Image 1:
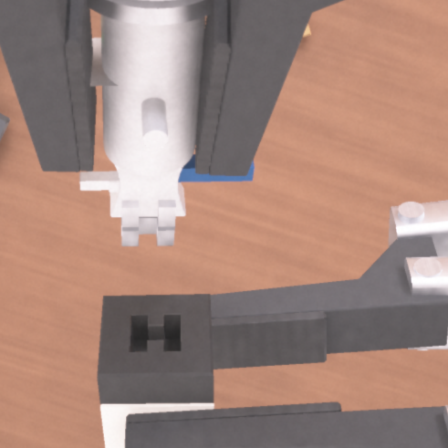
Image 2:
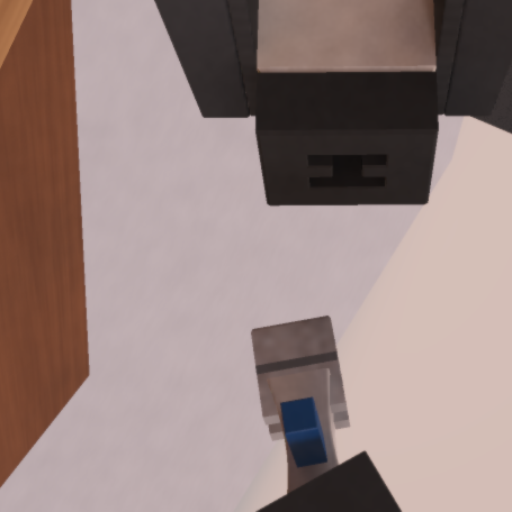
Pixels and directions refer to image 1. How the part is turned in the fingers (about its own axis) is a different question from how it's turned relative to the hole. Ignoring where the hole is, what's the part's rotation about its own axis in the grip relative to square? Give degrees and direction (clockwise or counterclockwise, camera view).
3° counterclockwise
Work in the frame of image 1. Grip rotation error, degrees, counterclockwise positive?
+3°
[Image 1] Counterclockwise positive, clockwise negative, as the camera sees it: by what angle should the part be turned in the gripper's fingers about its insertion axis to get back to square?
-3°
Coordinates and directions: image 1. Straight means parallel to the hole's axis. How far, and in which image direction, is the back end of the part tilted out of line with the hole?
3° to the right
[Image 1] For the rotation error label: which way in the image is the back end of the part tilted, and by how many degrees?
Right, 3°
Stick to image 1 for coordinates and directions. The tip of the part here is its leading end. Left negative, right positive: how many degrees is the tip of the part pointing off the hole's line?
-3°
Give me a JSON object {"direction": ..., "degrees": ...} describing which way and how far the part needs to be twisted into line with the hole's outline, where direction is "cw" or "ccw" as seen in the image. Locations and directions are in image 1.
{"direction": "cw", "degrees": 3}
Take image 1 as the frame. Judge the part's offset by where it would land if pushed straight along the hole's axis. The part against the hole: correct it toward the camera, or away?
toward the camera
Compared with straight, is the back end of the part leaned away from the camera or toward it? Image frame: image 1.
Toward the camera
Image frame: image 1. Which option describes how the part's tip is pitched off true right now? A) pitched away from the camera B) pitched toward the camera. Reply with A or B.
A
